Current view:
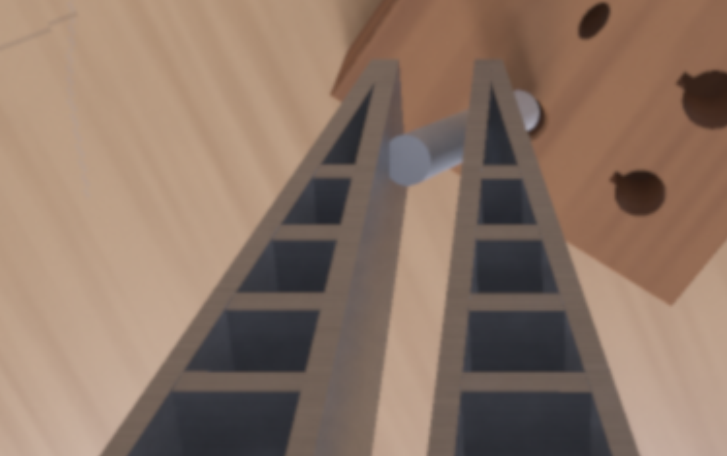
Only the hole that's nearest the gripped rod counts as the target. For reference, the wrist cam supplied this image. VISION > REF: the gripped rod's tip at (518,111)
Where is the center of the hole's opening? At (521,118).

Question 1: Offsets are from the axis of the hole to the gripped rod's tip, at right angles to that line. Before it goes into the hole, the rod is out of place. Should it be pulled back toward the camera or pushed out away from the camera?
Pushed out

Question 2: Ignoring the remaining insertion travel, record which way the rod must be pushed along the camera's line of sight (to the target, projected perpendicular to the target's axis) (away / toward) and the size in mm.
Away, 1 mm

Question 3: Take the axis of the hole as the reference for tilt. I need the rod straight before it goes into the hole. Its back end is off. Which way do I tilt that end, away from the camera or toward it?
Away from the camera.

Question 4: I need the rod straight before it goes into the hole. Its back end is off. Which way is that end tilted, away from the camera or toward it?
Toward the camera.

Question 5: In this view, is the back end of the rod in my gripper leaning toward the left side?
Yes

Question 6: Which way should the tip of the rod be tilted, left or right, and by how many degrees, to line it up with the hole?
Left, 18 degrees
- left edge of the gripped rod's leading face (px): (499,108)
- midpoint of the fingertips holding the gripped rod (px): (440,125)
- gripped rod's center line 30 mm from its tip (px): (429,150)
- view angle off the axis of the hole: 24°
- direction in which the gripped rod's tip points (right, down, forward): [0.29, -0.08, 0.95]
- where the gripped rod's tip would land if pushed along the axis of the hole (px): (519,107)
